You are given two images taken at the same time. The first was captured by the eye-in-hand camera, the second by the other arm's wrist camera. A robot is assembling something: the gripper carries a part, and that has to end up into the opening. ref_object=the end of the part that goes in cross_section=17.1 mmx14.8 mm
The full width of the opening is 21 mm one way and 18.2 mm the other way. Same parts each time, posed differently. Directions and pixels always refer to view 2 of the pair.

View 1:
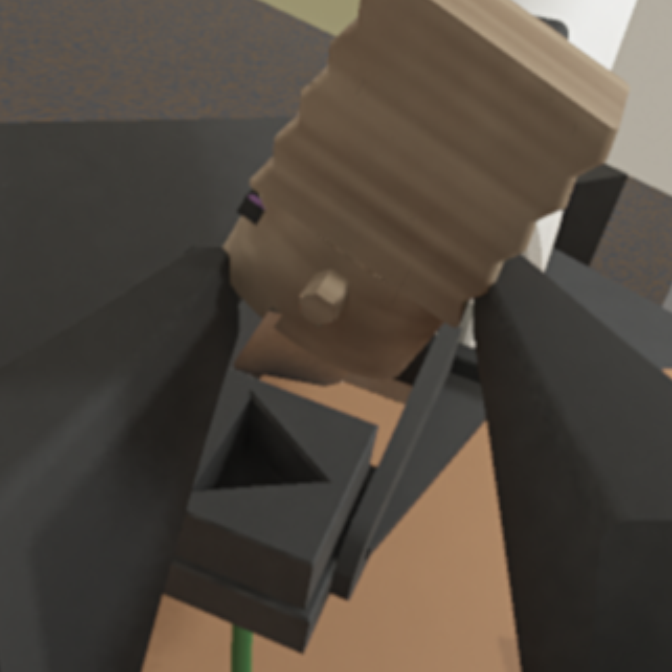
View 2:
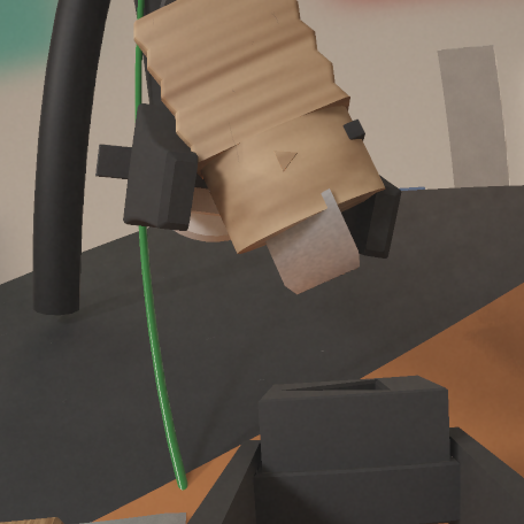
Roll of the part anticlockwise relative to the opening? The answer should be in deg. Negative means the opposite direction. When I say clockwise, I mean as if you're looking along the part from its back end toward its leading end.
-1
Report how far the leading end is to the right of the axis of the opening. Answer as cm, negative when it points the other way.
-0.09
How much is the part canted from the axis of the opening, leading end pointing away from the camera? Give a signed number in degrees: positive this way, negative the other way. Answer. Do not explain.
5
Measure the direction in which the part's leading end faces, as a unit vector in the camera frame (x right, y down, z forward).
[0.41, 0.91, 0.04]

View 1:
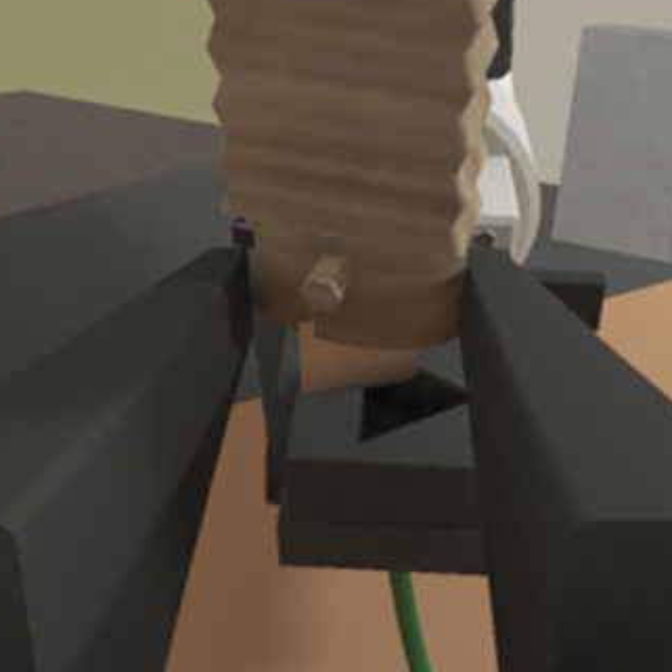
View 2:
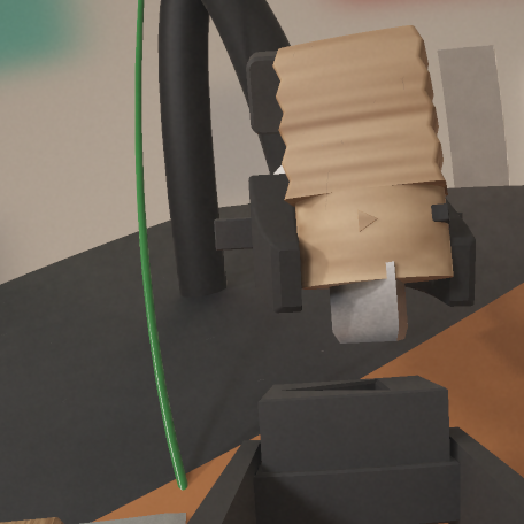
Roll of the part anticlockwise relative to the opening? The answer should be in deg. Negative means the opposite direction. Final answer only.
-14
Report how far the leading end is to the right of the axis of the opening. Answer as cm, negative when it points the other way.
0.68
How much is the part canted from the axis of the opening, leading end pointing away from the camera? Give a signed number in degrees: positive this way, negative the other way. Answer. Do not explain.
0
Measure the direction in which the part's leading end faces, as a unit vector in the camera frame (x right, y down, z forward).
[0.07, 1.00, 0.01]

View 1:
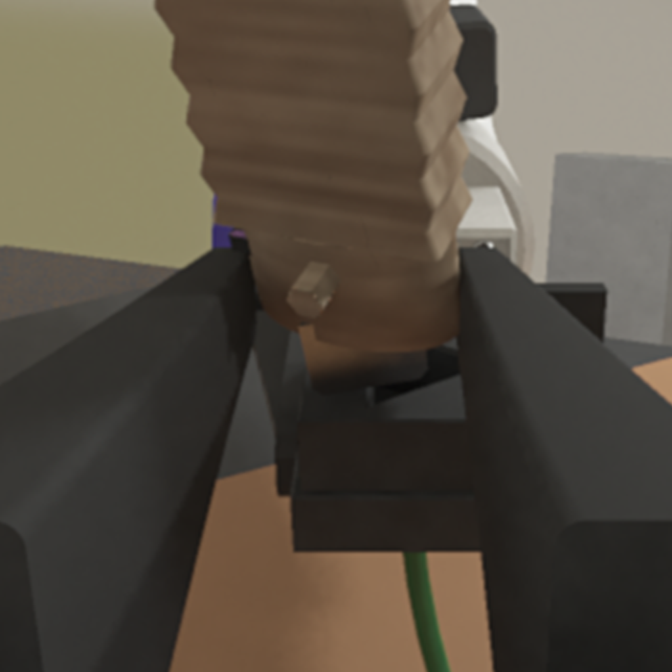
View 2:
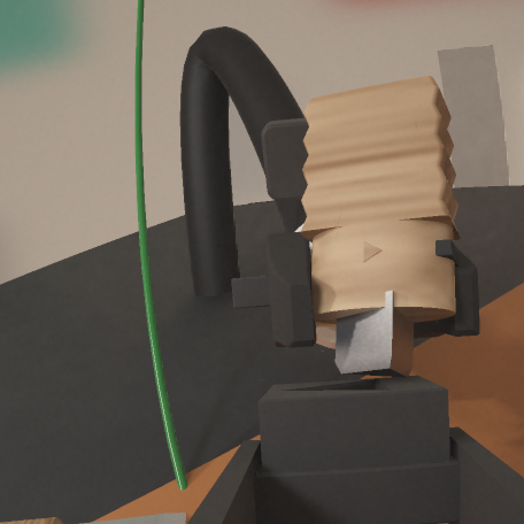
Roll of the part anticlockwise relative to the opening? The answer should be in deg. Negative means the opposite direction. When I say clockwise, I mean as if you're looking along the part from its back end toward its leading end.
-23
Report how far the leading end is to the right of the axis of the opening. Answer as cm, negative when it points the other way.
0.62
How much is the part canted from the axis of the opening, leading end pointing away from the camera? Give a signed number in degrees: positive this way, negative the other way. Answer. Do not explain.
-11
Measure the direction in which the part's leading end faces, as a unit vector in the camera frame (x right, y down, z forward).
[-0.06, 0.98, -0.16]
